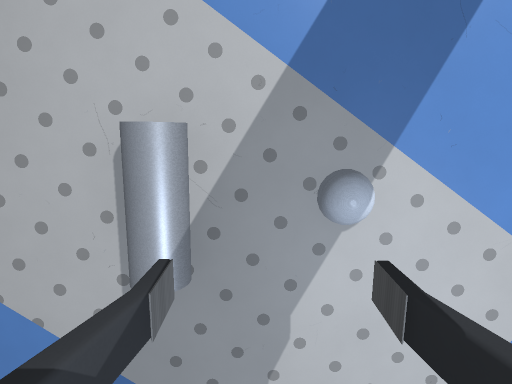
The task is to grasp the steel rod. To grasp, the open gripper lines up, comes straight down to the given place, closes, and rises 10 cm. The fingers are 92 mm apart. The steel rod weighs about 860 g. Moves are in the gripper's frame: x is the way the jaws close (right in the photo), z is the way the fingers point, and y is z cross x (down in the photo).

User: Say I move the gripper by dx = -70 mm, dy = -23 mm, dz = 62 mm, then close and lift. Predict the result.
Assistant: It's held firmly, and lifts cleanly.
